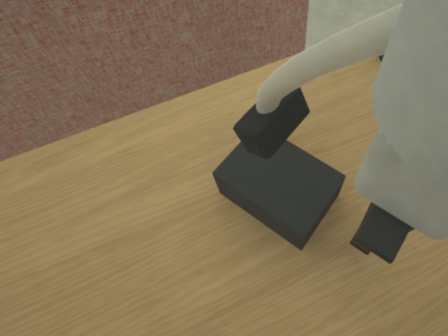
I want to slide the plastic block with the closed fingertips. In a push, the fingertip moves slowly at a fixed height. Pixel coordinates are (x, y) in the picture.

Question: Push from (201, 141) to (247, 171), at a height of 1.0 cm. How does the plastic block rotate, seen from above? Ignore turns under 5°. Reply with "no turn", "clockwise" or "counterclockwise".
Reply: no turn
